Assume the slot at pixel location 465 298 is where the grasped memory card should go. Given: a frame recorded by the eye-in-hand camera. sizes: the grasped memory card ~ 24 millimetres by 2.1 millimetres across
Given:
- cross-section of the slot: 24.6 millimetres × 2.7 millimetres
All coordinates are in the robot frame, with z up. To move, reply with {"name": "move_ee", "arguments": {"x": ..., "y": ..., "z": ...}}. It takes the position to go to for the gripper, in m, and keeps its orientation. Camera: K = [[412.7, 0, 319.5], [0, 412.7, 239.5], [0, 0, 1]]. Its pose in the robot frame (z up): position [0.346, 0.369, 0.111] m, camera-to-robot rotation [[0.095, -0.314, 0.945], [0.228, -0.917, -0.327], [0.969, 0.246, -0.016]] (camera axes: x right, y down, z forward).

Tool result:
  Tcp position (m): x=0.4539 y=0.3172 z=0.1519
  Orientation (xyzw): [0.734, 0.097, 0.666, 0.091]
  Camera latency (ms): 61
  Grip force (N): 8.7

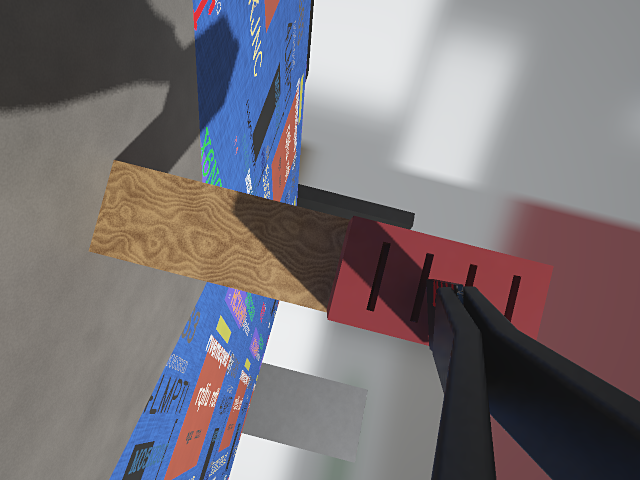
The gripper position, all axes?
x=0.4539 y=0.3172 z=0.1519
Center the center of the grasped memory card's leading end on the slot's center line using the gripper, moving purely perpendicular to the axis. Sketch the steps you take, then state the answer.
Now at x=0.4539 y=0.3172 z=0.1519
Move by x=0.0029 y=0.0074 z=0.0110
x: 0.4539 + 0.0029 = 0.4568
y: 0.3172 + 0.0074 = 0.3246
z: 0.1519 + 0.0110 = 0.1629
Answer: {"name": "move_ee", "arguments": {"x": 0.4568, "y": 0.3246, "z": 0.1629}}
